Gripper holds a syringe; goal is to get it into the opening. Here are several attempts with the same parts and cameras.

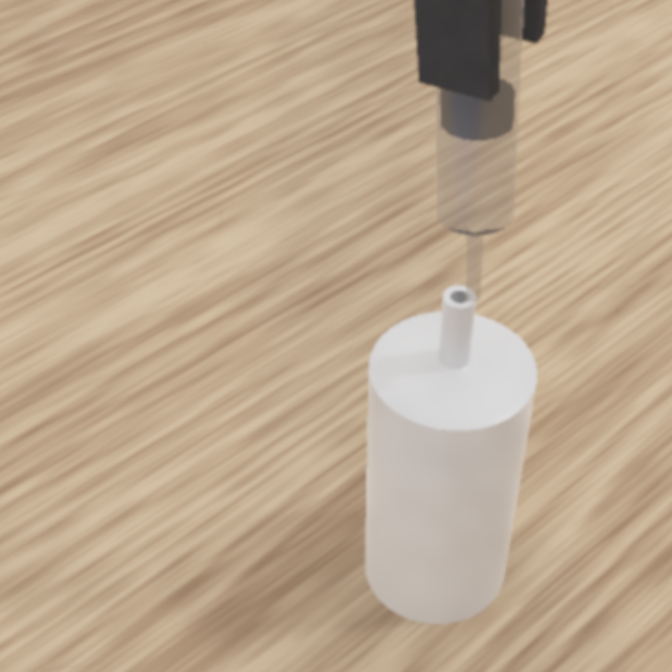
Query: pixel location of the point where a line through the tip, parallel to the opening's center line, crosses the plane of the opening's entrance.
(472, 313)

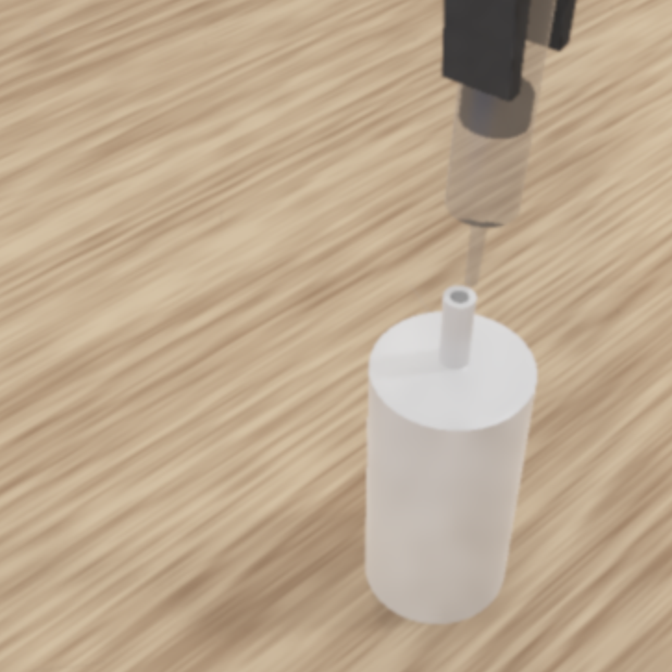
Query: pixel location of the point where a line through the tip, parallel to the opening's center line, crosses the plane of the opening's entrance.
(470, 291)

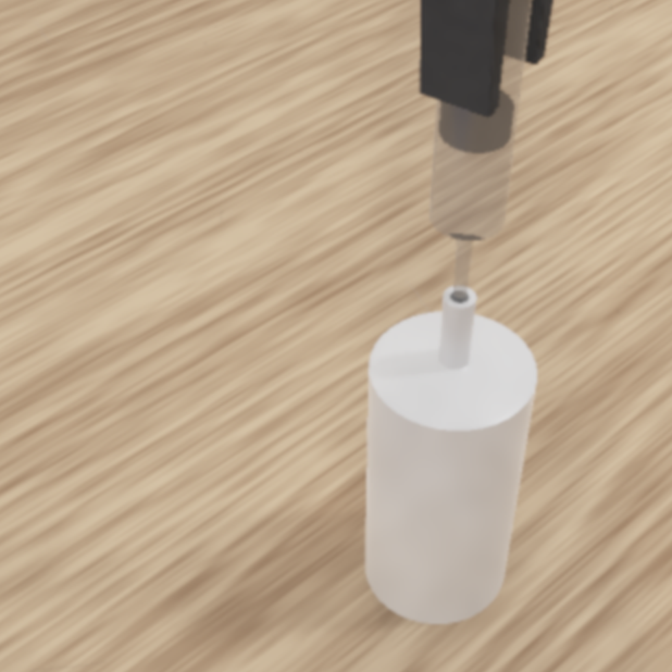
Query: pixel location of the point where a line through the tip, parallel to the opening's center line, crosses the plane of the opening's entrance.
(459, 296)

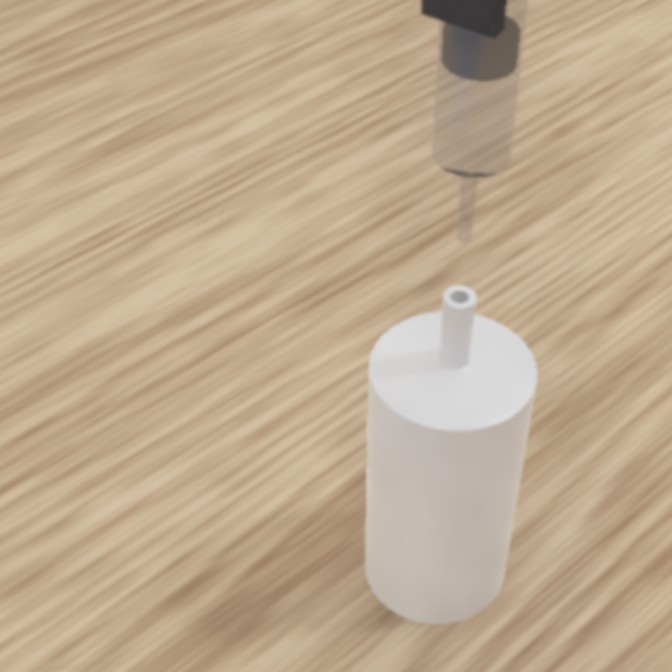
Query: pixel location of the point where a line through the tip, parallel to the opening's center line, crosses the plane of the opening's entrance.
(459, 296)

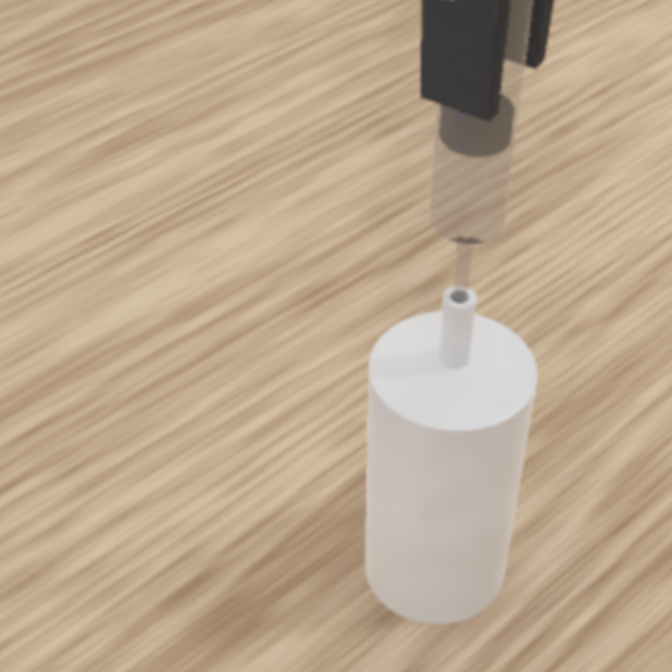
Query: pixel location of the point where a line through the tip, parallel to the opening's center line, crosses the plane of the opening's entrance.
(460, 296)

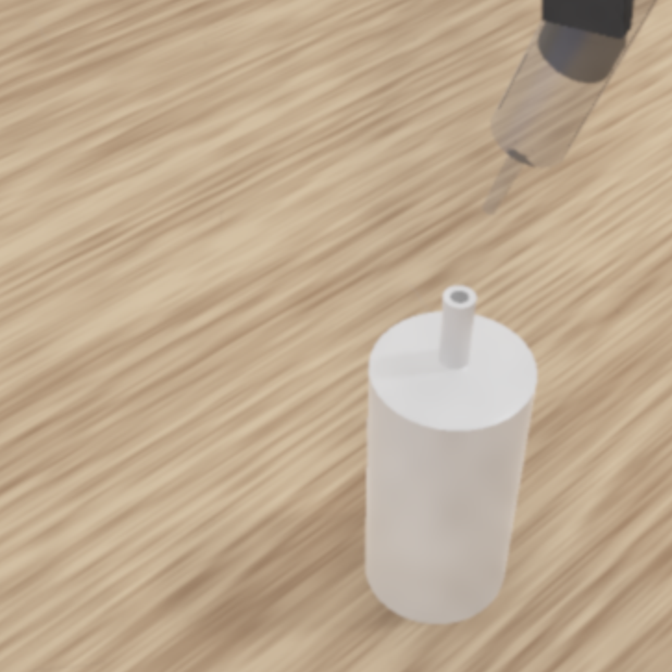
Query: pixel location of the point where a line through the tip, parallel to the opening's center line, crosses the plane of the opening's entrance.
(478, 305)

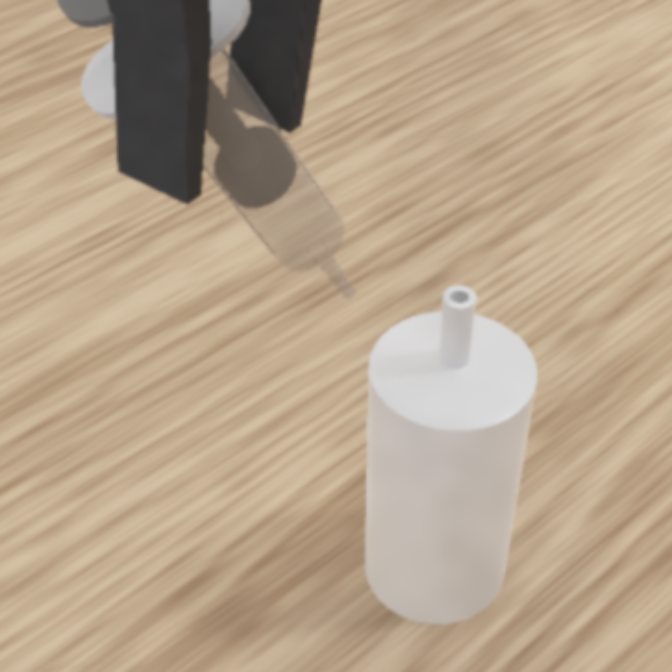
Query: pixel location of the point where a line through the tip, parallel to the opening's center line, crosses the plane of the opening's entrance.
(349, 298)
